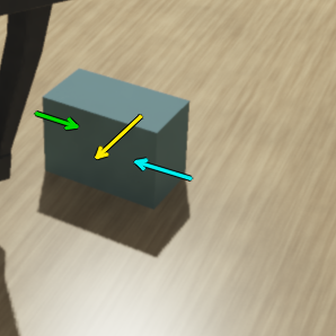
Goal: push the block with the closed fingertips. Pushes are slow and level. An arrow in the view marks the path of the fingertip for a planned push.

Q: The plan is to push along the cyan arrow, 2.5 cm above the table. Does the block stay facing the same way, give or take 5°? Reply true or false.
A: false
